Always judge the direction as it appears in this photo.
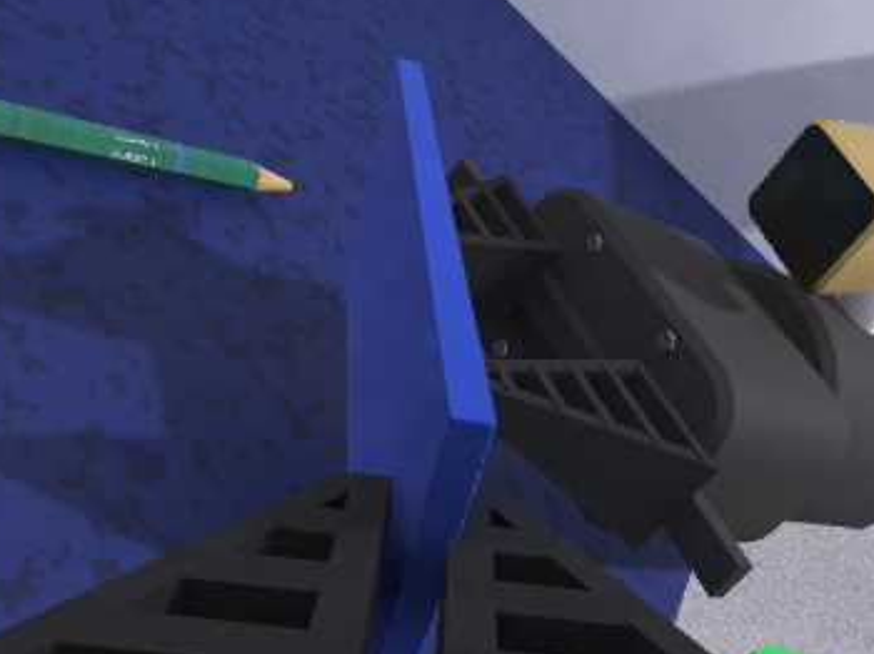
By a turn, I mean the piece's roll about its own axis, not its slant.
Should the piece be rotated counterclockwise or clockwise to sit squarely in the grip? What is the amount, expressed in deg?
counterclockwise, 8.7°
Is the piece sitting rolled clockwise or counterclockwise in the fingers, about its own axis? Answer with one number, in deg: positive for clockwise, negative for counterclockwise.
8.7
